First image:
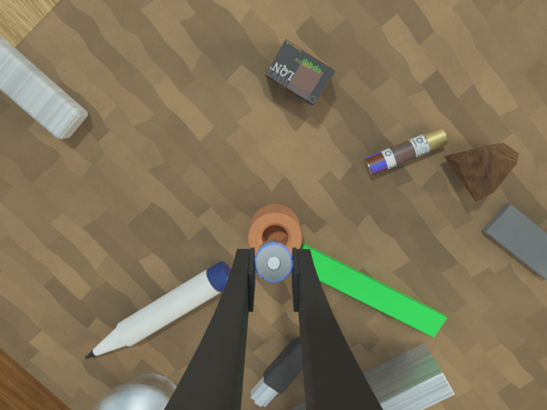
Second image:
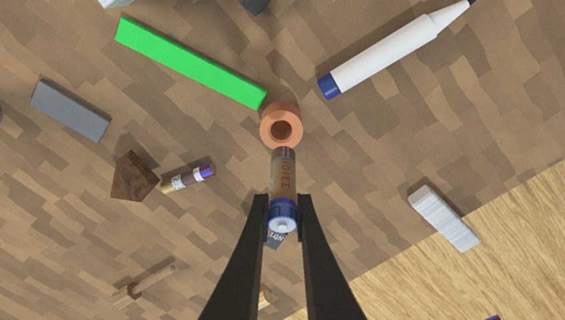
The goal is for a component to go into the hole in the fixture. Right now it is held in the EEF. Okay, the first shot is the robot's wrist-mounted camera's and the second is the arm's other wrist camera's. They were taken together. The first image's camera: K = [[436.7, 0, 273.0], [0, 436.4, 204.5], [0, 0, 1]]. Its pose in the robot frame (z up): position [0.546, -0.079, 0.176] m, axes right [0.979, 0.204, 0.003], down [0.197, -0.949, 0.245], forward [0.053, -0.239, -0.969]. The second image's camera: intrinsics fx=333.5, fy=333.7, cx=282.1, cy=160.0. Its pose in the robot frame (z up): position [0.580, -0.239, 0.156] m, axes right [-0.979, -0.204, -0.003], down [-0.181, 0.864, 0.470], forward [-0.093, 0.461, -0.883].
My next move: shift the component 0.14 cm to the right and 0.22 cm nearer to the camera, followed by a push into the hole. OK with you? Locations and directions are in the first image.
Not yet. That move goes the wrong way. Tilt the component's back end 17.1° further from the camera, pivoting on its tip. Move the component 0.14 cm to the right and 0.22 cm further from the camera. Then push it straight in.
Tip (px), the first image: [272, 254]
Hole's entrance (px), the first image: [275, 238]
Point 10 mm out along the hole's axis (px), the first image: [275, 244]
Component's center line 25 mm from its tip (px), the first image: [273, 258]
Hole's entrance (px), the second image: [281, 131]
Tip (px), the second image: [283, 154]
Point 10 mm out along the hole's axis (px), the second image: [281, 137]
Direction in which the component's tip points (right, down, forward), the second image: [0.01, -0.71, 0.71]
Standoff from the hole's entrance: 2.99 cm
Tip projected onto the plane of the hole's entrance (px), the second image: [283, 134]
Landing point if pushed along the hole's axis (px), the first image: [272, 234]
